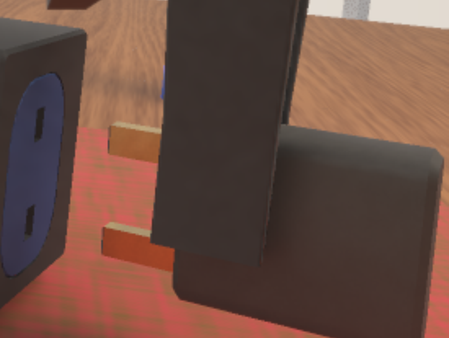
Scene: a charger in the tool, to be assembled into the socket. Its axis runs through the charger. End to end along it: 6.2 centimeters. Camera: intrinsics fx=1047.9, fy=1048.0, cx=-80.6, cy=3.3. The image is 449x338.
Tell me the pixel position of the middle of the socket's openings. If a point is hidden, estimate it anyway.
(34, 173)

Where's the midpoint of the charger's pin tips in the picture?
(107, 188)

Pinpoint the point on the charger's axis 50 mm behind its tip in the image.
(360, 239)

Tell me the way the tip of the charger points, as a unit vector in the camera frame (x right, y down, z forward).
[-0.85, -0.10, 0.51]

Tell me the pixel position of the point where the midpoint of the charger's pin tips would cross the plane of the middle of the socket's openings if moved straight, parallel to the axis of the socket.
(34, 173)

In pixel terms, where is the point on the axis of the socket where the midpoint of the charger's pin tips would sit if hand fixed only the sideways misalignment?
(107, 188)

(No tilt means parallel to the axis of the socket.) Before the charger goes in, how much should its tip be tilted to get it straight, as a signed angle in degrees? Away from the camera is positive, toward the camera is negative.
-5°

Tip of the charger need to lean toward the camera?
Yes

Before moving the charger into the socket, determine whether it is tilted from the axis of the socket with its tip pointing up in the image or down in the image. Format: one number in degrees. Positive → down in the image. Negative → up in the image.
0

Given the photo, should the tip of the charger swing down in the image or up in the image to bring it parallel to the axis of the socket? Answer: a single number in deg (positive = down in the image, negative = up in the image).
0

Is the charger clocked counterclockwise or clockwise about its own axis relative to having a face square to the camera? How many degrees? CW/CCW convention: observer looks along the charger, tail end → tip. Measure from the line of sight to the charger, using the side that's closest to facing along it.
counterclockwise, 18 degrees

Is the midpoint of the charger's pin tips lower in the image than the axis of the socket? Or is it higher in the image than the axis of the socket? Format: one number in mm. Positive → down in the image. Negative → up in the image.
0
